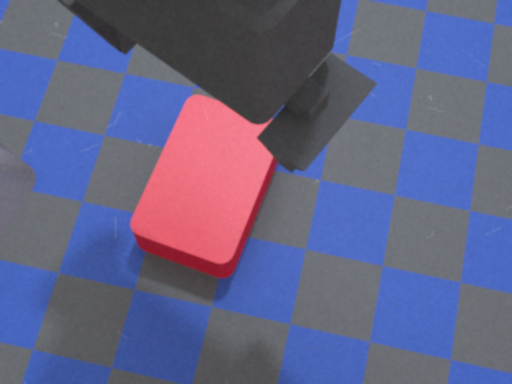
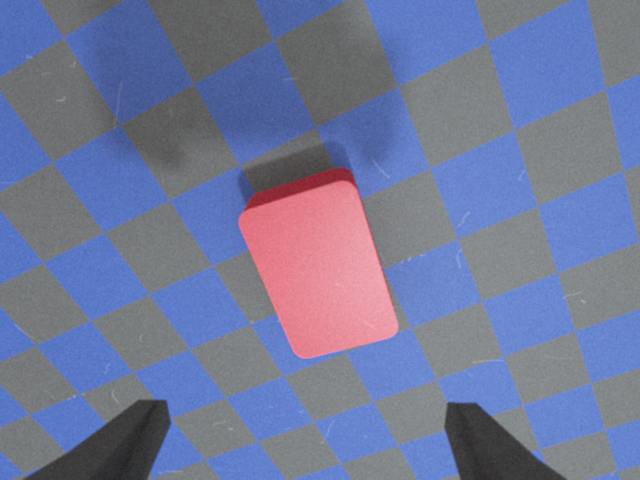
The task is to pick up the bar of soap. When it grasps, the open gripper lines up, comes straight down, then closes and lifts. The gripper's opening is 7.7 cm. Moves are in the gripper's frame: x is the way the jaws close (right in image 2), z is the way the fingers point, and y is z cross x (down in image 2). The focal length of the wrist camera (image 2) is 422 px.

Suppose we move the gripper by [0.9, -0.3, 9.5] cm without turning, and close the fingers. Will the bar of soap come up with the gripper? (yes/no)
yes

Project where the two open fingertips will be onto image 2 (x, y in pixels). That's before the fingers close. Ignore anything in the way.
[255, 256] and [415, 256]
